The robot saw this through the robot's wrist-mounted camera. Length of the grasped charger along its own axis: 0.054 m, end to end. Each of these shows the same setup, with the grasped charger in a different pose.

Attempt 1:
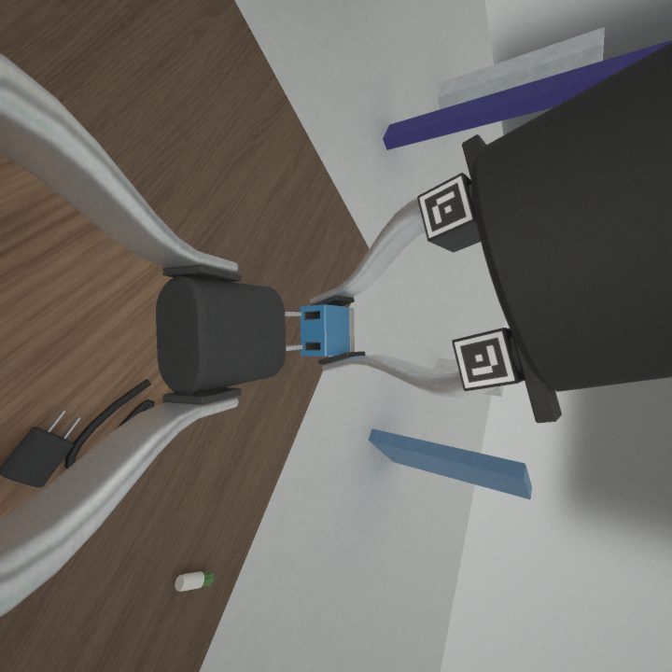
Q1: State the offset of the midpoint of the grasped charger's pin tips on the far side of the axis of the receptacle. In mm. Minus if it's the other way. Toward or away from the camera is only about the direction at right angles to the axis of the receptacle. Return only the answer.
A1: 0.6

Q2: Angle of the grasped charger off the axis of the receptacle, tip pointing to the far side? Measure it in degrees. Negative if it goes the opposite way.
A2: 3.6

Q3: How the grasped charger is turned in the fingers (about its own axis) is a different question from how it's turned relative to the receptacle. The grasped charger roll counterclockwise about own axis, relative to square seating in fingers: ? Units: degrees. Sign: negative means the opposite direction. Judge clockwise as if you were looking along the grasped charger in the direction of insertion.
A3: 0.1

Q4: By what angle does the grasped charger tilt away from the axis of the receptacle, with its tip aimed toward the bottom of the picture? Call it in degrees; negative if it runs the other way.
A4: -2.1

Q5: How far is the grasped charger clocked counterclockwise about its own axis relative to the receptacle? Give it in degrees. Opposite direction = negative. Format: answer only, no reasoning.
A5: -0.9

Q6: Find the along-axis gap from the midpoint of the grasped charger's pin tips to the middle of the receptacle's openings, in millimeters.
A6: 9.9 mm

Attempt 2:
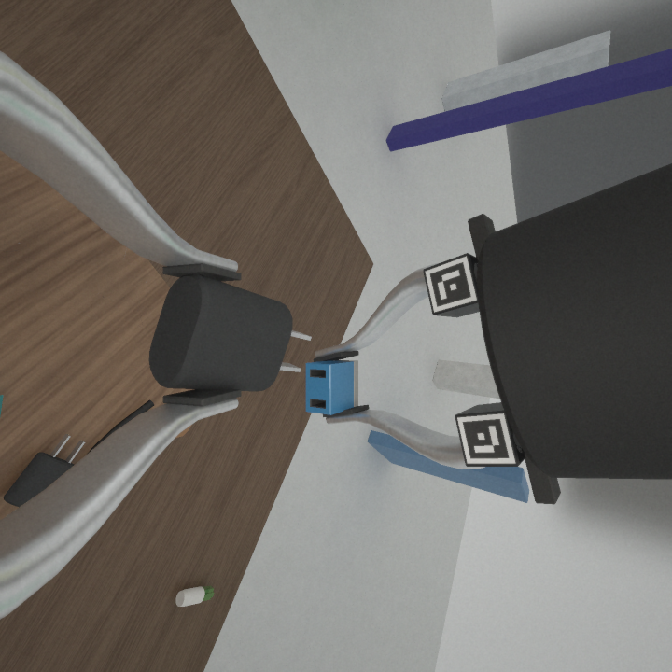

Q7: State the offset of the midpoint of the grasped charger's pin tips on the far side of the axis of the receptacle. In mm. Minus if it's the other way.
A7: -4.4

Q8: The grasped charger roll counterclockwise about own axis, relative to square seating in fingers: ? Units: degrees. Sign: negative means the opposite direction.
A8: -16.4

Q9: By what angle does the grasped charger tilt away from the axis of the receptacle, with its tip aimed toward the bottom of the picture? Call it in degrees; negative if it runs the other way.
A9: 8.9

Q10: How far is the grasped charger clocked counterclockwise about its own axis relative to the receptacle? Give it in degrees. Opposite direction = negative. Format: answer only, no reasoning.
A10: -16.4

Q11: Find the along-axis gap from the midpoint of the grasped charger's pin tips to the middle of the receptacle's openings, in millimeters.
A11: 13.9 mm

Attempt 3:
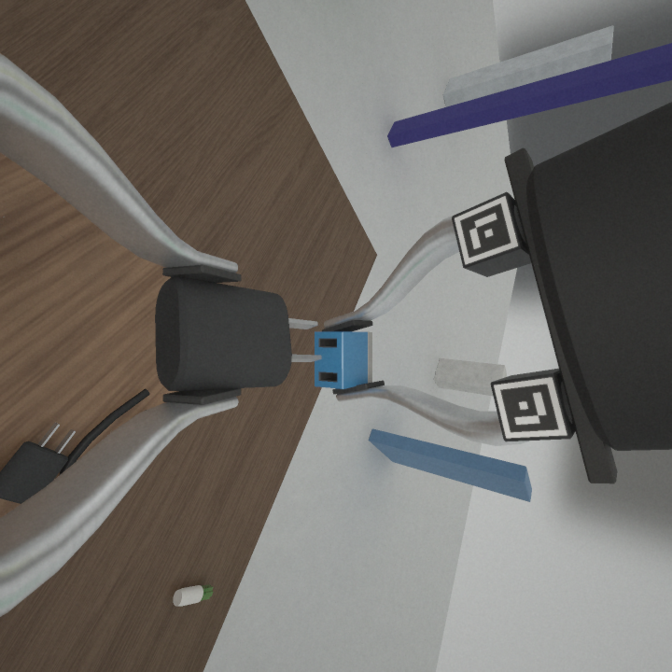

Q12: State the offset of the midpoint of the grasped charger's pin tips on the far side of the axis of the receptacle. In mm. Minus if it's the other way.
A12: 3.7

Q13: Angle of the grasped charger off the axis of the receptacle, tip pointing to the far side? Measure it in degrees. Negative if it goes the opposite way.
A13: -11.6

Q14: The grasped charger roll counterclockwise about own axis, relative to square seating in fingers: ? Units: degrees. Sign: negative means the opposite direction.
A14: 13.1

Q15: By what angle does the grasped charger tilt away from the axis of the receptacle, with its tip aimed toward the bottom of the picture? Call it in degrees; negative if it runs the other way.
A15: 4.6

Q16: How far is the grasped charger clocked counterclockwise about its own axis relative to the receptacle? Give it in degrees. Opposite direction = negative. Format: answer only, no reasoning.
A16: 12.7

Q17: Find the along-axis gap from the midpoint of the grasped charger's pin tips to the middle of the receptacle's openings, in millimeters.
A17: 2.5 mm

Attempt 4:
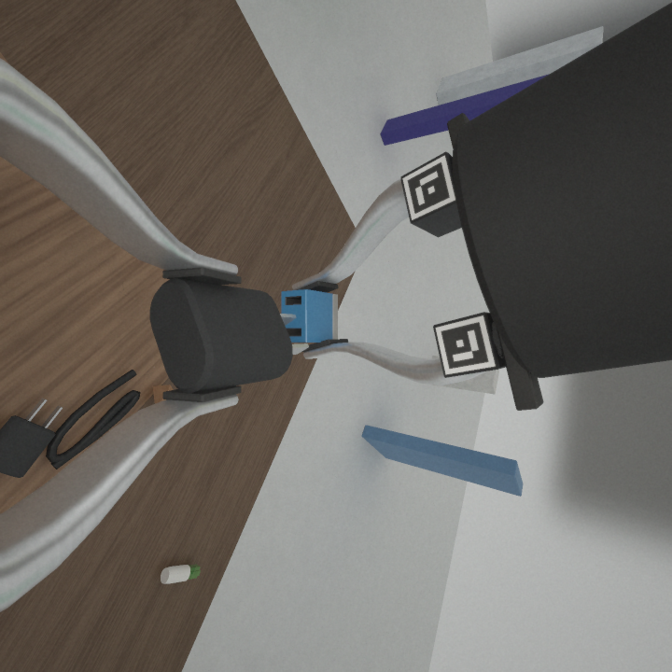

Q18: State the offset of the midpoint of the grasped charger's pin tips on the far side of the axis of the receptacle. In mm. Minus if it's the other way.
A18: -4.1

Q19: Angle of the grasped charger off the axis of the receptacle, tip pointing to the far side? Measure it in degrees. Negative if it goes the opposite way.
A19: 2.3

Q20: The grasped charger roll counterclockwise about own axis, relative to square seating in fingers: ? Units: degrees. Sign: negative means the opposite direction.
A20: 27.4

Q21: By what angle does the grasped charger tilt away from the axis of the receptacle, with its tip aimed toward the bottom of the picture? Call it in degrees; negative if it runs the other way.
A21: -0.1

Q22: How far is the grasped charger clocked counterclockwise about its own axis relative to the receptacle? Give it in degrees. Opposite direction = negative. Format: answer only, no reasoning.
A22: 27.4

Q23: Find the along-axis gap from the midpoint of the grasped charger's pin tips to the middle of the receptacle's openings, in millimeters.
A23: 2.5 mm
